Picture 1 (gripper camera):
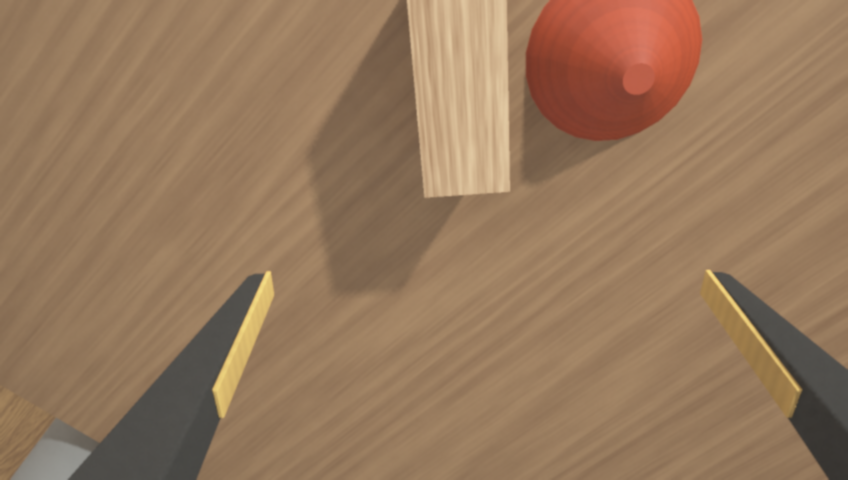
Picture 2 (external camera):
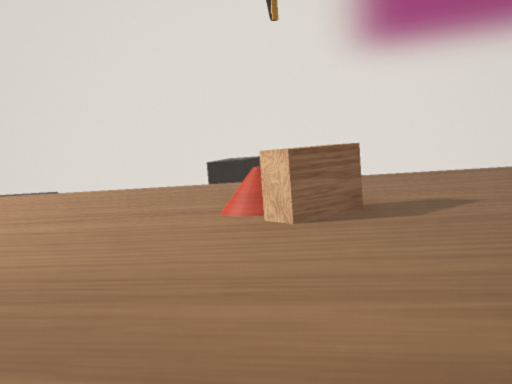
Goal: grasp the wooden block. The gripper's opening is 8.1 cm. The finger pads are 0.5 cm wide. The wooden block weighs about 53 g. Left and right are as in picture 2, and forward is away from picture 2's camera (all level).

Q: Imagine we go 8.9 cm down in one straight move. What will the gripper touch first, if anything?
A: Nothing
